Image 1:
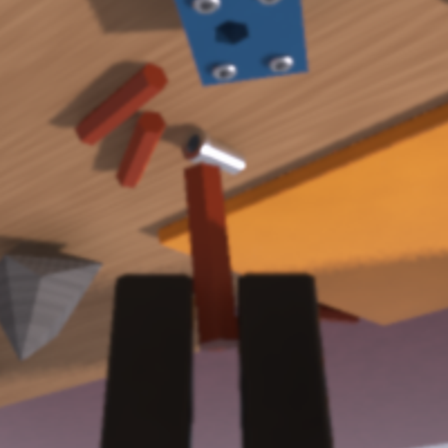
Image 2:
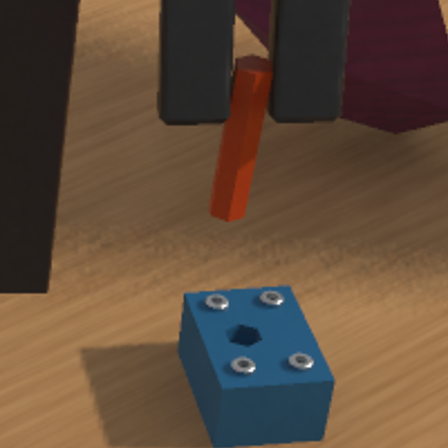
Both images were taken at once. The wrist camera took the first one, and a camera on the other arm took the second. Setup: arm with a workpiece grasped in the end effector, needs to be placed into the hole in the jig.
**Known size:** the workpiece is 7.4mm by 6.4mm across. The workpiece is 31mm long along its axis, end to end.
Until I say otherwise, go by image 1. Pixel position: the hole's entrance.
(230, 32)
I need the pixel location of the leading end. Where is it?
(201, 171)
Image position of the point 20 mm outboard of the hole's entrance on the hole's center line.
(237, 121)
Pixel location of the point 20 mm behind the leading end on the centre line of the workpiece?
(212, 279)
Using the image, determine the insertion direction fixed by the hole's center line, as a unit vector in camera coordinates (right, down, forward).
[-0.05, -0.89, 0.46]
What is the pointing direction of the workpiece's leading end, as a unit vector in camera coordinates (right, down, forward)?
[-0.10, -0.89, 0.44]
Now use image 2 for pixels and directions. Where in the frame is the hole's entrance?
(243, 335)
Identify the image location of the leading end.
(226, 211)
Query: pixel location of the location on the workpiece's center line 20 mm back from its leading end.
(244, 119)
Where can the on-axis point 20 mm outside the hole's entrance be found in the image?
(255, 252)
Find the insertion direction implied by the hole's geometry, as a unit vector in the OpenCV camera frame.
[0.01, 0.75, 0.66]
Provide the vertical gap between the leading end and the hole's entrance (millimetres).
29.7 mm
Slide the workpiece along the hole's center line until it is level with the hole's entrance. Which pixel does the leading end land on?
(209, 336)
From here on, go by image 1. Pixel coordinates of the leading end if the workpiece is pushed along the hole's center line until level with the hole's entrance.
(195, 36)
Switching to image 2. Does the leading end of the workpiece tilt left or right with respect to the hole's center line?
Left
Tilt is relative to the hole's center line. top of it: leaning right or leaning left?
right
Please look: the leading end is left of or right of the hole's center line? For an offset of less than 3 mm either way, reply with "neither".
Left
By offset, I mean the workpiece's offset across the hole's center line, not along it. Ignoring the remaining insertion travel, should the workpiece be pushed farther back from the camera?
Yes.
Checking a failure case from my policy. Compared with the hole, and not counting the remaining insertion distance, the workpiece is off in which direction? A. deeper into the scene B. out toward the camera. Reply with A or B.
B
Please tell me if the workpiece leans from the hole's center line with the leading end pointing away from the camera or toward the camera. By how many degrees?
Away, 1°
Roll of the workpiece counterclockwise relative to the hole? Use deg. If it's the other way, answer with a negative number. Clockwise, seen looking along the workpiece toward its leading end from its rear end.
-10
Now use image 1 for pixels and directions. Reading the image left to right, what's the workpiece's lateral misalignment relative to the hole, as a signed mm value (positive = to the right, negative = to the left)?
-6.9 mm
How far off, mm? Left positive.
6.9 mm
